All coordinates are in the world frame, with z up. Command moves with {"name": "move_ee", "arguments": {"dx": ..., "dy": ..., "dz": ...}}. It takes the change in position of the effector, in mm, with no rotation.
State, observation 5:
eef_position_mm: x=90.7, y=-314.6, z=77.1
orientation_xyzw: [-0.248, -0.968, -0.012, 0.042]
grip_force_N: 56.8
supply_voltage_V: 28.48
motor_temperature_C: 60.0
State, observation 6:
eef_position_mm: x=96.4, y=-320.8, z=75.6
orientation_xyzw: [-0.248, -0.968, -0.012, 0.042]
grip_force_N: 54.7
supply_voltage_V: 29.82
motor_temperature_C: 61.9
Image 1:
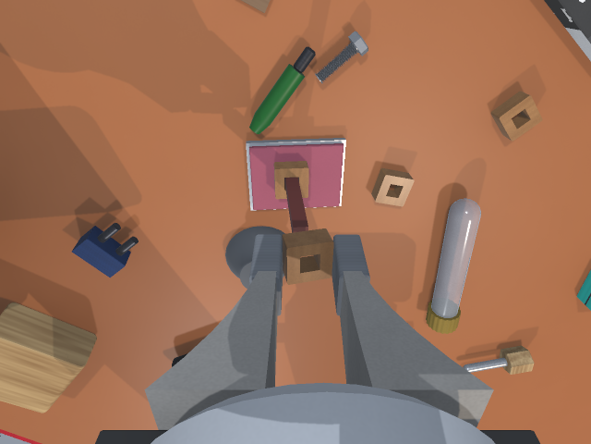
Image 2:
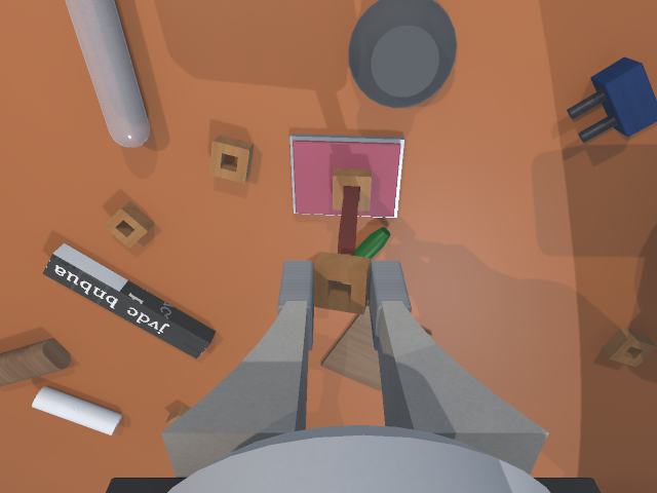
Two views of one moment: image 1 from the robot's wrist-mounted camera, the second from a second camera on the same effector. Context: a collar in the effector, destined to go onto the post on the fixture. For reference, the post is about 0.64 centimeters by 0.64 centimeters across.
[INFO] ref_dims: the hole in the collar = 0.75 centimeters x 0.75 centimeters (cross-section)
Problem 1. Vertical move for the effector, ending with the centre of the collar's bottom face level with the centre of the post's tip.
{"name": "move_ee", "arguments": {"dx": 0.0, "dy": 0.0, "dz": -13.8}}
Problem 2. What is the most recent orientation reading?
[-0.248, -0.968, -0.012, 0.042]
